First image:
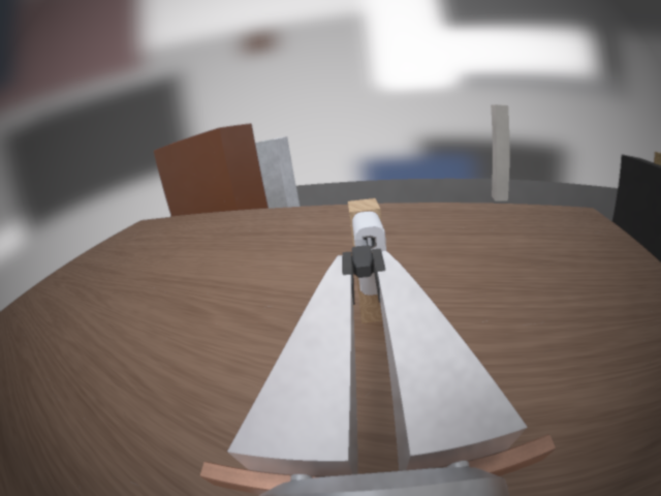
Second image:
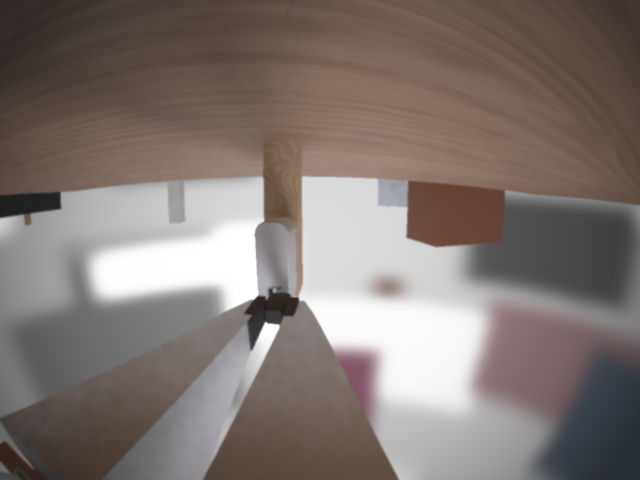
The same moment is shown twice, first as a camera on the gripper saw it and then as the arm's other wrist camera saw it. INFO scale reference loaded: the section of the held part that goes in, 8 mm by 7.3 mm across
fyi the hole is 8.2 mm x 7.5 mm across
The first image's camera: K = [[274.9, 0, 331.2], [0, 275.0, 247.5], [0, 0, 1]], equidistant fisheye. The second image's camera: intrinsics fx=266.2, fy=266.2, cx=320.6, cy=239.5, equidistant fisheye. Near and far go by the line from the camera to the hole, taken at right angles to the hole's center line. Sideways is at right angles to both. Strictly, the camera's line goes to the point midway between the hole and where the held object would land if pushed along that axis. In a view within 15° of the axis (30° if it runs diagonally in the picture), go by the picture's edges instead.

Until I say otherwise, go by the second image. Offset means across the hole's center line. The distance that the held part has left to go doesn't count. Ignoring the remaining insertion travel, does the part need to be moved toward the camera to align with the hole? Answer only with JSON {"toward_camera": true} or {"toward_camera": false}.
{"toward_camera": false}
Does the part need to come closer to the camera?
No.
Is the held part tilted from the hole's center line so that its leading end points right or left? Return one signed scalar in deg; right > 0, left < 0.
-1
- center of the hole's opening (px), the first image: [369, 242]
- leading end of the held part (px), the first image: [360, 244]
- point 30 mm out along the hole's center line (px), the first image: [375, 263]
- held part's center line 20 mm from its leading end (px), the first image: [362, 259]
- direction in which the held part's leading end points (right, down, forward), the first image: [0.04, -0.46, 0.89]
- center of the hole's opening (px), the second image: [274, 293]
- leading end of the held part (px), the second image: [283, 294]
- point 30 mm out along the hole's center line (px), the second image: [262, 314]
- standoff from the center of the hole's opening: 1.5 mm
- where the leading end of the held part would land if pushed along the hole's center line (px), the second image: [284, 293]
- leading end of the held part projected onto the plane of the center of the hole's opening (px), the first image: [360, 243]
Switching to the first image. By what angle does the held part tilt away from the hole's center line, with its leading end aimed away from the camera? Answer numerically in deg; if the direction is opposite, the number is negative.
-2
